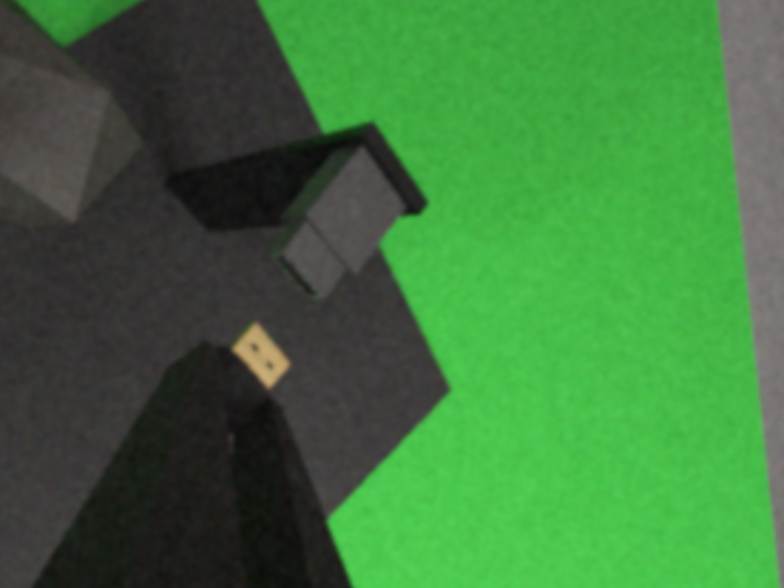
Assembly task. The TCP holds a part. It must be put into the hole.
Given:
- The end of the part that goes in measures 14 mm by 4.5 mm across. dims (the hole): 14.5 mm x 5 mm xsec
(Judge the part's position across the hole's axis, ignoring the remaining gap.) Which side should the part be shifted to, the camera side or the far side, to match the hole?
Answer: The far side, 3 mm.

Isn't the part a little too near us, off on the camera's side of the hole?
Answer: Yes

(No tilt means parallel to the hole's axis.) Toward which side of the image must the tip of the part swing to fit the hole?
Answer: Left

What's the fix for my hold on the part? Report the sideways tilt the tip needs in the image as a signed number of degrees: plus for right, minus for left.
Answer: -4°

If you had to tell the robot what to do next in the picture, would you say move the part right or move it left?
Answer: I'd say move it left.
